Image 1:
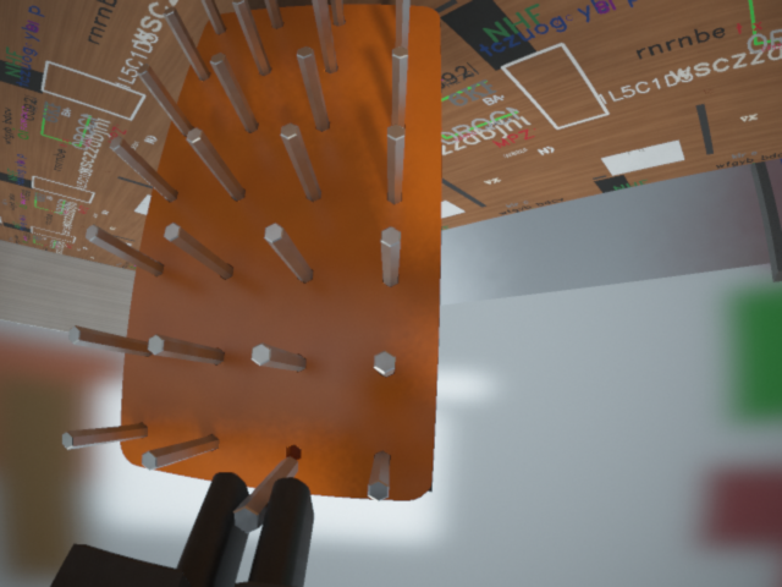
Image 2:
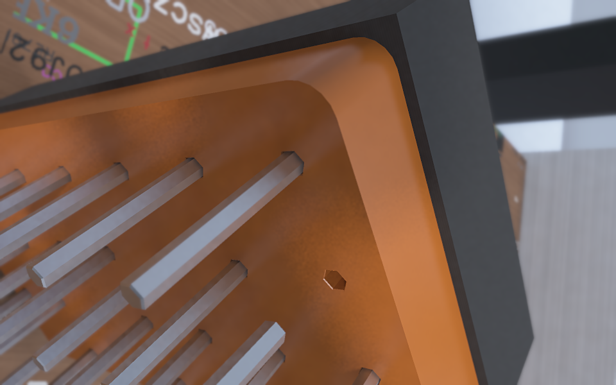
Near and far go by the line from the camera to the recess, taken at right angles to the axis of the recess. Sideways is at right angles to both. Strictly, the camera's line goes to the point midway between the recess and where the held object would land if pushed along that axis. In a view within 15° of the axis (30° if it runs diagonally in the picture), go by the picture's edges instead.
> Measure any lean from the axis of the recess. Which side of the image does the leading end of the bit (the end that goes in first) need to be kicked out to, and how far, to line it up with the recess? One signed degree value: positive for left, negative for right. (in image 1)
-3.7°

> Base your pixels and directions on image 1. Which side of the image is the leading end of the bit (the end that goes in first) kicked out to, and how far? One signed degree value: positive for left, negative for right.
3.7°

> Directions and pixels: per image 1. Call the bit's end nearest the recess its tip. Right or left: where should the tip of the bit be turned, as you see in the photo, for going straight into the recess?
right

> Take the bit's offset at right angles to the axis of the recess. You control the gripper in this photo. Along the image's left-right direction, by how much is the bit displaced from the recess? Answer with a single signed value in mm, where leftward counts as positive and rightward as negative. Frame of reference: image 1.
-3 mm

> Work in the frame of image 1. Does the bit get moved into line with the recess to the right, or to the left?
left

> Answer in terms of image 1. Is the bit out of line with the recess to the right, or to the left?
right
